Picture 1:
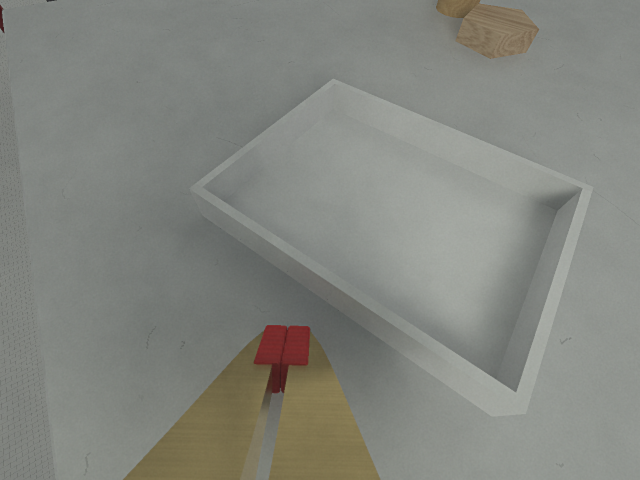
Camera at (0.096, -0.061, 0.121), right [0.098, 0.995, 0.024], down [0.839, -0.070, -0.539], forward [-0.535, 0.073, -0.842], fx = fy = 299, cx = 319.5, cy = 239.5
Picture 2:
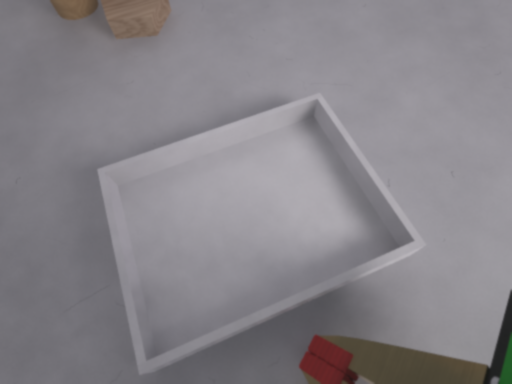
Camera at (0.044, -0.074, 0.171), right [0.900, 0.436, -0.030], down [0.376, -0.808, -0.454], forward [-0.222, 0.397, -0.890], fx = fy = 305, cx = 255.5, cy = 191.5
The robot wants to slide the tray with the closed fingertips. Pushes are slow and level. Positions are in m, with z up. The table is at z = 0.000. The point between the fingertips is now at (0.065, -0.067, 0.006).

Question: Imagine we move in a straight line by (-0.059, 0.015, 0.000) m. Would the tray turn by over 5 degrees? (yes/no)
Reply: yes

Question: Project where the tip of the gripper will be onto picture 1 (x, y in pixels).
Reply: (313, 212)
